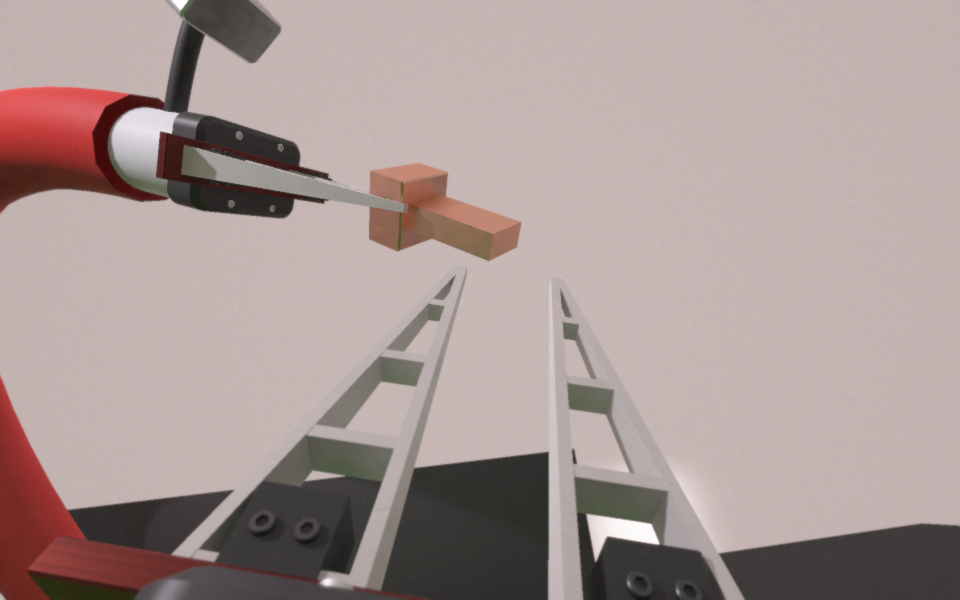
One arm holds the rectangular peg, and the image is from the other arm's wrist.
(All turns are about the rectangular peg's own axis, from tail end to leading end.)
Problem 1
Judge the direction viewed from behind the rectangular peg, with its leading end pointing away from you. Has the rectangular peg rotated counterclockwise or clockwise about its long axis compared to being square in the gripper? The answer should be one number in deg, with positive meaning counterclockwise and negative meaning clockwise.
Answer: -19
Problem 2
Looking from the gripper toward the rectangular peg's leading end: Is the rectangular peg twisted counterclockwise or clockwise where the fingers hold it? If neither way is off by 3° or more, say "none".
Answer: Clockwise
